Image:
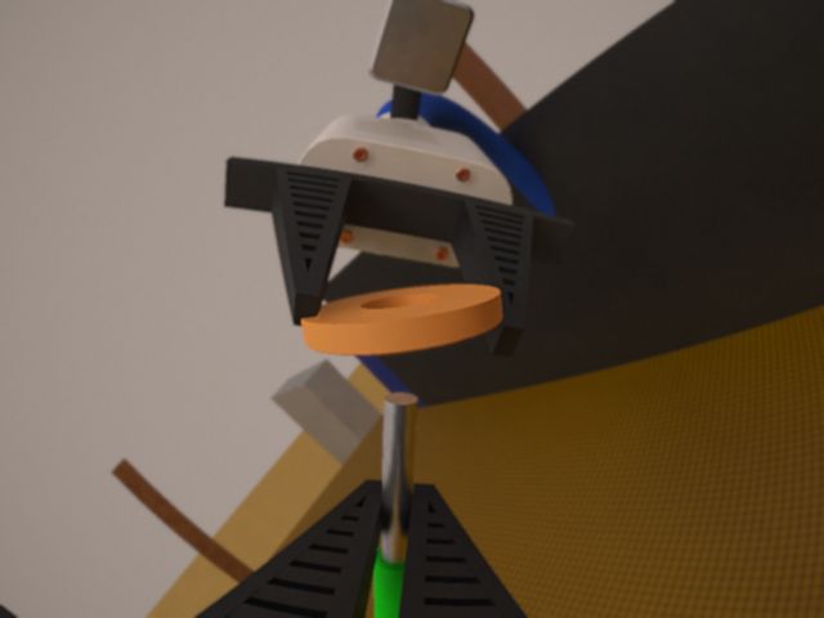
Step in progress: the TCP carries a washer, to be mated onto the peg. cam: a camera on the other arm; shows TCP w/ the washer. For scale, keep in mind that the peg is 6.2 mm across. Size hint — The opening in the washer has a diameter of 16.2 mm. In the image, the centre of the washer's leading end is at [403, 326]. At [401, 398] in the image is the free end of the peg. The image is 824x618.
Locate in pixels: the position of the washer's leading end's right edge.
[500, 314]
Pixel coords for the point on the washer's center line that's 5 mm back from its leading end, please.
[400, 302]
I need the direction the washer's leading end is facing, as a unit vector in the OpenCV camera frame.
[0.12, 0.98, 0.17]
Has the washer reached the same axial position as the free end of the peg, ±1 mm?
no
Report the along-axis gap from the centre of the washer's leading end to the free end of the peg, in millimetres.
11.1 mm
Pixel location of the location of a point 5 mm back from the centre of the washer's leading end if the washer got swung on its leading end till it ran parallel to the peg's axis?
[404, 302]
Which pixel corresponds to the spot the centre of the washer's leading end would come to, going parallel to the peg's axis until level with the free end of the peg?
[400, 378]
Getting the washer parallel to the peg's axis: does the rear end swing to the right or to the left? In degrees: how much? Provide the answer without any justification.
right, 10°
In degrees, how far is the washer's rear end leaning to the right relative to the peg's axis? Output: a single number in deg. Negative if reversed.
-10
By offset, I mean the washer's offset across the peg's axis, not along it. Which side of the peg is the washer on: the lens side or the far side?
the far side
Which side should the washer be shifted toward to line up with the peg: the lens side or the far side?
the lens side
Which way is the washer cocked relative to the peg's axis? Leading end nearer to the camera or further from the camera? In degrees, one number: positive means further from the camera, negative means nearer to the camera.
1
